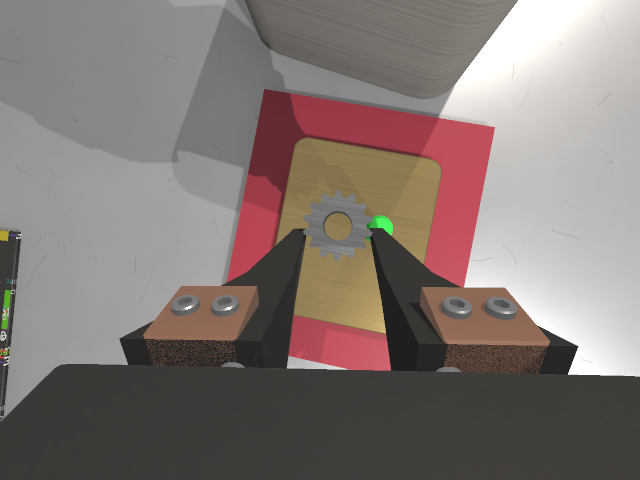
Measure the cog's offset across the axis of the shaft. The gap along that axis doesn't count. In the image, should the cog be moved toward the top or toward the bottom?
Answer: Bottom

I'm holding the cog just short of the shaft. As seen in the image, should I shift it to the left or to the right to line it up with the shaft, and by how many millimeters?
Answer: To the right, 17.6 mm

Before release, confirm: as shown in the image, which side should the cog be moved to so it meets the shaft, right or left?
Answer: Right

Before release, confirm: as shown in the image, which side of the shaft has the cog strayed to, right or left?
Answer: Left
